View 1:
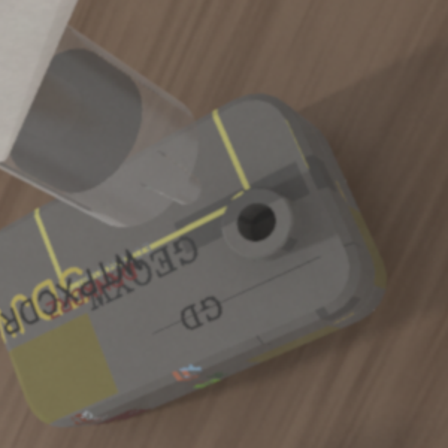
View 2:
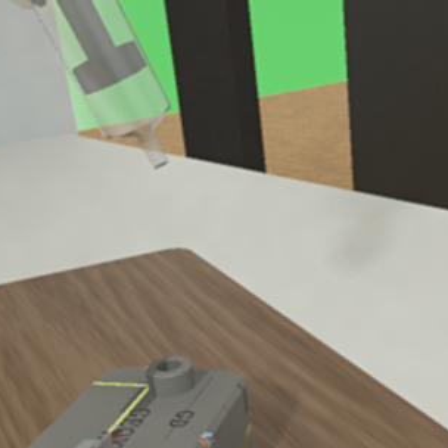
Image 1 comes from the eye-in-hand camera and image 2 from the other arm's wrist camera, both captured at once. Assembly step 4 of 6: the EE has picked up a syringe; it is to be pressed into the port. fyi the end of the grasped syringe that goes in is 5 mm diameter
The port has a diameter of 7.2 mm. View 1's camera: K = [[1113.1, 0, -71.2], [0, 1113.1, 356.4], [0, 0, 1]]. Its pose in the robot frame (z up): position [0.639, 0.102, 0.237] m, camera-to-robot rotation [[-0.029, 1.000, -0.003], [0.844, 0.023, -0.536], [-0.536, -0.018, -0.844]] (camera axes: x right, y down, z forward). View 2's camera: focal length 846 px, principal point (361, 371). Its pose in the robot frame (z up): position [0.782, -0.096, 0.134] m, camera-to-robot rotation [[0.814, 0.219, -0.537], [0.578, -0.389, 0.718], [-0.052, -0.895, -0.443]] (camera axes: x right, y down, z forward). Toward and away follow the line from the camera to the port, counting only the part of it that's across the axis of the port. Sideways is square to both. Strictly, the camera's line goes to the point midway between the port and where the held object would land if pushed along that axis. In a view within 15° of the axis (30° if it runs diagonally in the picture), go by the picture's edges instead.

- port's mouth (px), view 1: (256, 222)
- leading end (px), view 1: (188, 190)
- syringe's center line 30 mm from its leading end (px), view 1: (50, 108)
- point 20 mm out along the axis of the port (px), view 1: (222, 207)
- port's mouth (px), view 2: (168, 365)
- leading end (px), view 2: (161, 165)
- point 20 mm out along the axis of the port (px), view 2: (157, 298)
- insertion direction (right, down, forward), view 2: [0.05, 0.90, 0.44]
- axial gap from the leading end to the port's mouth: 54.7 mm
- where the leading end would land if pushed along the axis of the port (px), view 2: (191, 359)
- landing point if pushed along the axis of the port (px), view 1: (291, 234)
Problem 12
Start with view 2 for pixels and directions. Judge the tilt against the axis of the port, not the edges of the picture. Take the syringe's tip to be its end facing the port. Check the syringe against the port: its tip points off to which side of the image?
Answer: Right
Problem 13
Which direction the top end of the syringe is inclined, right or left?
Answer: It is inclined to the left.
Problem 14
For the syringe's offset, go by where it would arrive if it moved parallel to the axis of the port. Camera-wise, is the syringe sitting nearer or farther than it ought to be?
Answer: farther
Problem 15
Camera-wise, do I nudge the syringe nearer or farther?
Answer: nearer
